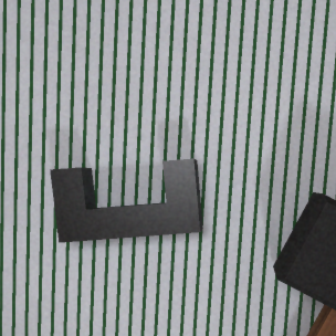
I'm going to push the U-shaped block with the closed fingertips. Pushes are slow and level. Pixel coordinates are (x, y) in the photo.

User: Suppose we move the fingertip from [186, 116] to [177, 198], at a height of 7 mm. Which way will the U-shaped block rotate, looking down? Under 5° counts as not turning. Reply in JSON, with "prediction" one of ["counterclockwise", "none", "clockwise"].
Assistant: {"prediction": "clockwise"}
